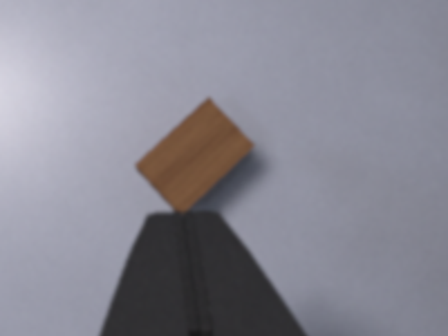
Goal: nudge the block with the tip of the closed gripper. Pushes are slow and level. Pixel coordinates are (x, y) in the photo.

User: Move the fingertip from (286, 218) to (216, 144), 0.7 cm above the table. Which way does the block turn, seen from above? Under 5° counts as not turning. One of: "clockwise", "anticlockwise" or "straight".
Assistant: anticlockwise
